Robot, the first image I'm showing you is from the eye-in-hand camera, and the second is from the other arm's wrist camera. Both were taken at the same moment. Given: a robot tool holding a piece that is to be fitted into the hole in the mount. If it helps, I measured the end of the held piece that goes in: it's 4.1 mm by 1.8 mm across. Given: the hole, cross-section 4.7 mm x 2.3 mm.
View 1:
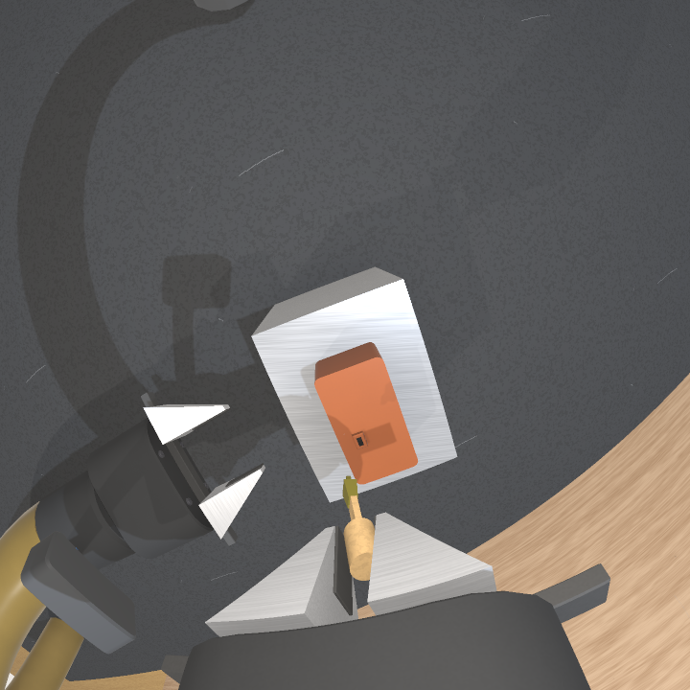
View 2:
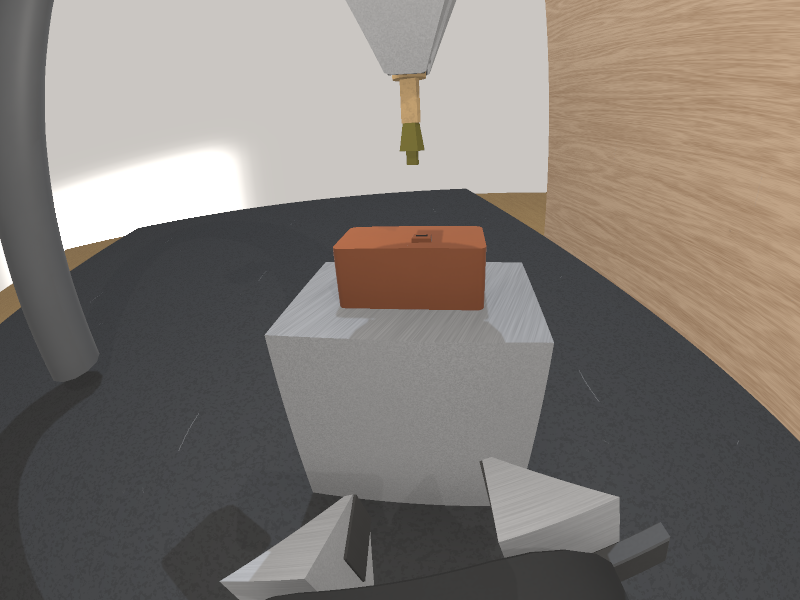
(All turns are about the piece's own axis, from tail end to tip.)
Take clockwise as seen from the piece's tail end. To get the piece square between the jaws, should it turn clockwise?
no
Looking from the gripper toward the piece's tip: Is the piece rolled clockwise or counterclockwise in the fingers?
clockwise
